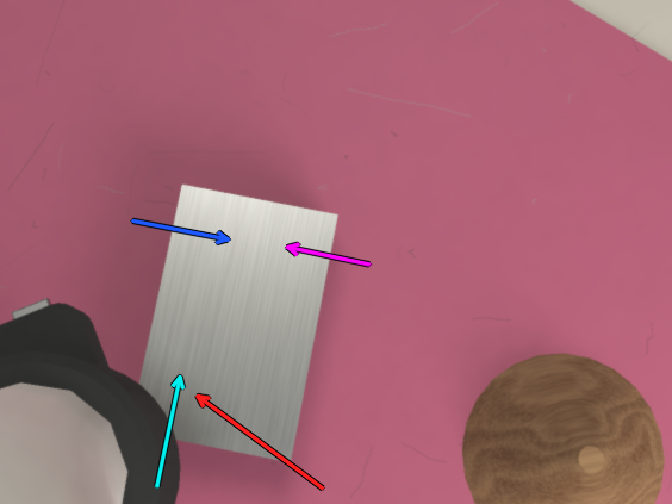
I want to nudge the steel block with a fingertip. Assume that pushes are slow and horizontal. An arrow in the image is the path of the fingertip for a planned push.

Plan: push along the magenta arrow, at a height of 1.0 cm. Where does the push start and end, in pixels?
From (368, 264) to (287, 247)

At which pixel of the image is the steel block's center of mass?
(236, 324)

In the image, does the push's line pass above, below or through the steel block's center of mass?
Above it

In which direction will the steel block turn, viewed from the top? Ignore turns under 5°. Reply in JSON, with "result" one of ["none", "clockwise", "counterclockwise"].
{"result": "counterclockwise"}
